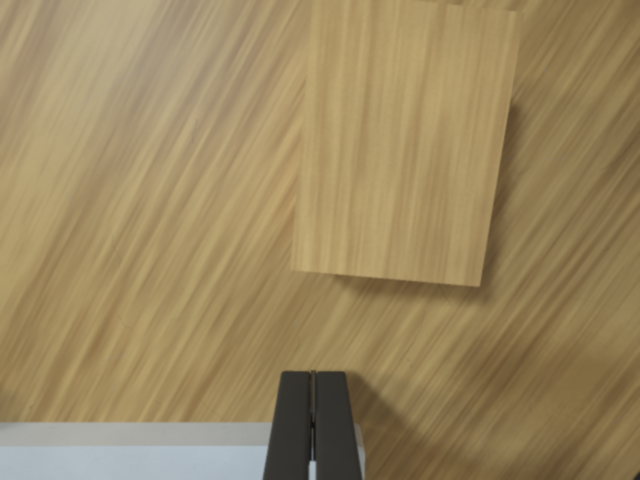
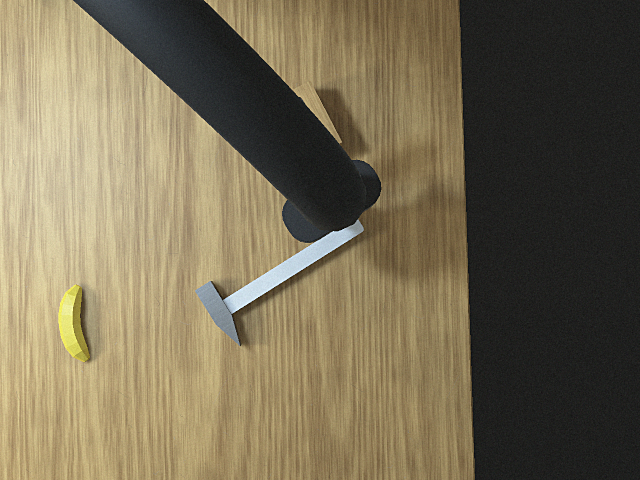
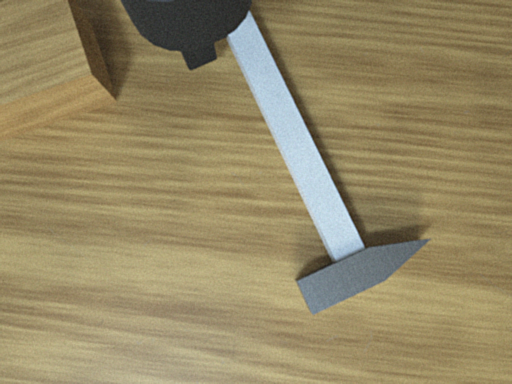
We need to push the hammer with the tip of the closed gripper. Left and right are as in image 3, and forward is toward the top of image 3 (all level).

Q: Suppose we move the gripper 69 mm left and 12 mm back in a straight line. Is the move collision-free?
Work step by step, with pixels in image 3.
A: Path of the gripper's tip: (195, 47) to (96, 63)
Height above the table: 13 mm to 13 mm
After 55 mm, a finger hits the block at (96, 49).
Answer: No.
